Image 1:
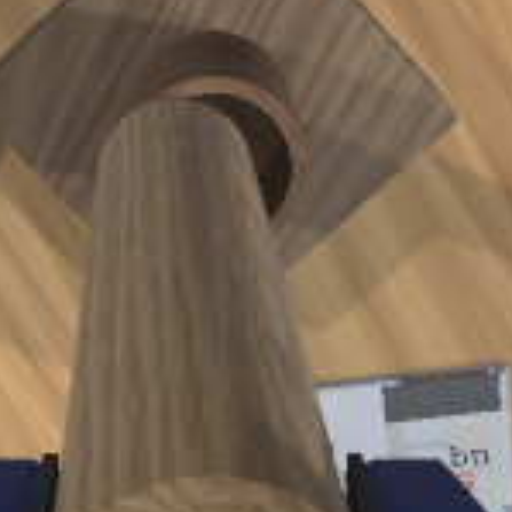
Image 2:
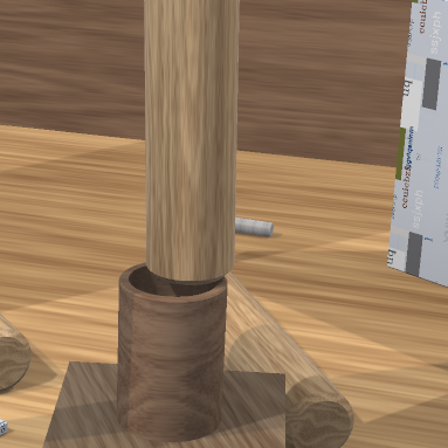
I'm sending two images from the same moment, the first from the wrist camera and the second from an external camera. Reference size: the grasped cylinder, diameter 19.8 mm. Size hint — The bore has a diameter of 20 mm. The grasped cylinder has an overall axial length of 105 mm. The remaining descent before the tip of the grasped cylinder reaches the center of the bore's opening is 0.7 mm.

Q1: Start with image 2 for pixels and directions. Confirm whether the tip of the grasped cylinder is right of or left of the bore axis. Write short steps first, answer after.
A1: Tip at [190, 270], bore at [173, 279]
Gap along the axis ≈ 0.7 mm
Pushed straight in, it lands at [190, 273]
Its miss has a component of 16.6 px right
Scale that way ≈ 4.46 px/mm
Offset = 16.6 / 4.46 = 3.7 mm
Final answer: Right
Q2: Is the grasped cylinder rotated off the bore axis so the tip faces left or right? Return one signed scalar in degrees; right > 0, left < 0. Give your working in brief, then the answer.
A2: Tip at [190, 270]
50 mm back along its center line: [191, 52]
If it were straight, that would be at [198, 51]
The difference has a component of 6.9 px left
At about 4.74 px/mm, that's 6.9 / 4.74 = 1.5 mm
Its tail end leans asin(1.5 / 50) = 2° that way, so its tip points right
Final answer: 2
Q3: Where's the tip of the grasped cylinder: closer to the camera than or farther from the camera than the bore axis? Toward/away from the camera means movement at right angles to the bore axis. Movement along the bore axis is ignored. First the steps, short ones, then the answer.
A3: Image 2: tip at [190, 270], bore at [173, 279]
Image 1: tip at [174, 170], bore at [214, 169]
Let g be the gap along the axis, d the offset away from image 2's camera, and s the offset to the right in image 2
s ≈ 3.7 mm
In image 2 it looks 2.0 mm out along the axis: 0.93 g + 0.38 d = 2.0
In image 1 it looks -5.2 mm across the axis (right is positive): -0.72 d - 0.7 s = -5.2
Solving: g = 0.7 mm, d = 3.6 mm
Final answer: Farther
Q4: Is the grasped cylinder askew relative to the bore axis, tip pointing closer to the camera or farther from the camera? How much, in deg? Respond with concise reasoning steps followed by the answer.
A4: Tip at [190, 270]
50 mm back along its center line: [191, 52]
If it were straight, that would be at [198, 51]
The difference has a component of 1.4 px closer to the camera
At about 1.11 px/mm, that's 1.4 / 1.11 = 1.3 mm
Its tail end leans asin(1.3 / 50) = 1° that way, so its tip points farther from the camera
Final answer: Farther, 1°
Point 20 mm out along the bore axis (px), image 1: [216, 213]
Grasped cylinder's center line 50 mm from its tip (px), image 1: [185, 308]
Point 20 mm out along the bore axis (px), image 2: [176, 194]
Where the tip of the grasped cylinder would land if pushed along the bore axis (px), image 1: [175, 169]
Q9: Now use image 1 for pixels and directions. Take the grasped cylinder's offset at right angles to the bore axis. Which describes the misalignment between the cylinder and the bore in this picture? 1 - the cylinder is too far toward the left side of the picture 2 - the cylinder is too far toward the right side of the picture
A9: 1
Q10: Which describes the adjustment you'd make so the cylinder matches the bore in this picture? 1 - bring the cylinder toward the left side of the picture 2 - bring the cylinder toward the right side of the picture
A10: 2
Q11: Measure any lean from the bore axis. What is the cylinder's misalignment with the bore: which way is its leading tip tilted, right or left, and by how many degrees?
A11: Left, 2 degrees
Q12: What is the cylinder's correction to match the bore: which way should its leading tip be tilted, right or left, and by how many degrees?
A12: Right, 2 degrees
